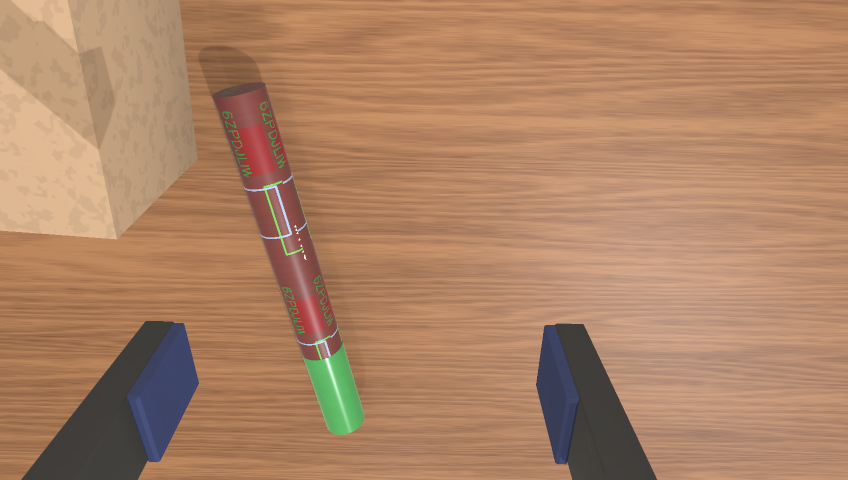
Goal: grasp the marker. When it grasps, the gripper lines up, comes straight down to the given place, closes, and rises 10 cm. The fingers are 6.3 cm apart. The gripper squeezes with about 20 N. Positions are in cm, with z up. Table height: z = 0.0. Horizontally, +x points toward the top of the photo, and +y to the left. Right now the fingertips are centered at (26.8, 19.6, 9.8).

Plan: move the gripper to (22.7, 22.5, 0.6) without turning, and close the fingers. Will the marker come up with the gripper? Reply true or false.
true
